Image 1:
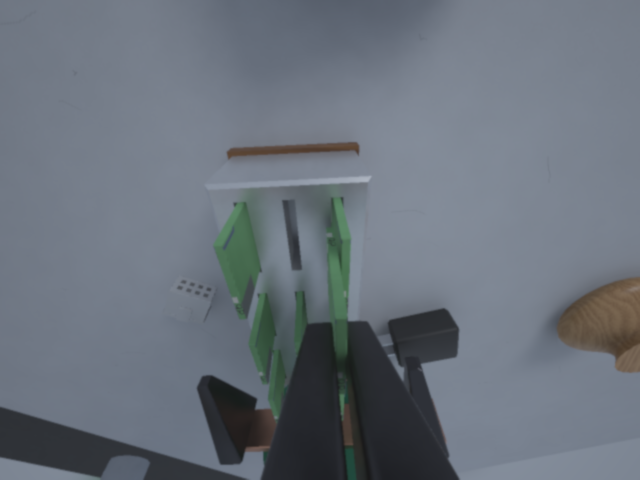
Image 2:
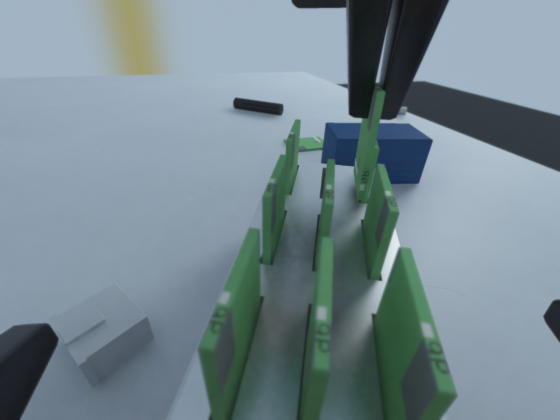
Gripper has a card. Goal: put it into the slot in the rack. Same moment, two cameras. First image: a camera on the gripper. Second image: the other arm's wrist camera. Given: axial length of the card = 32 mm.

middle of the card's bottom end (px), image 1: (330, 261)
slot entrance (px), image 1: (293, 238)
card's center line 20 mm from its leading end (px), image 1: (335, 312)
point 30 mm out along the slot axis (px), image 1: (284, 322)
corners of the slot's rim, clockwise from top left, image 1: (282, 200), (294, 199), (302, 270), (291, 270)
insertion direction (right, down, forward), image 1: [-0.04, -0.56, 0.83]
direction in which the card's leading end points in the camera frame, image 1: [-0.02, -0.51, 0.86]
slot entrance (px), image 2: (325, 182)
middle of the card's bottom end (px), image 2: (358, 184)
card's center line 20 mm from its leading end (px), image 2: (368, 126)
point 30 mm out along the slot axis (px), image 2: (337, 99)
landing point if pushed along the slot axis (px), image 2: (356, 194)
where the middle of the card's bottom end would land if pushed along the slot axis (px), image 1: (329, 254)
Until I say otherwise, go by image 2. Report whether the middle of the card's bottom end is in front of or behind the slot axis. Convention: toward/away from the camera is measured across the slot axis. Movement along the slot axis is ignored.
in front
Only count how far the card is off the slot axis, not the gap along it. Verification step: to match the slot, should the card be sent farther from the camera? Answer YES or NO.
YES
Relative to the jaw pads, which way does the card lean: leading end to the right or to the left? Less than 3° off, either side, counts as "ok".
ok
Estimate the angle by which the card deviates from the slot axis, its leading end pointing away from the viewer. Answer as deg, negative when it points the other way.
-3
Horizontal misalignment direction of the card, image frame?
right
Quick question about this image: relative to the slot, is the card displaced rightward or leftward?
It's displaced rightward.
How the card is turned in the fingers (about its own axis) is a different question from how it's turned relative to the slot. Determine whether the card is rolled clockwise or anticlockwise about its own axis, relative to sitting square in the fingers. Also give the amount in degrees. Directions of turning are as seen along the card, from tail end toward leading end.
0°
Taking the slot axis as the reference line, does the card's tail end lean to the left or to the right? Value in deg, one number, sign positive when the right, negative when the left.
-1
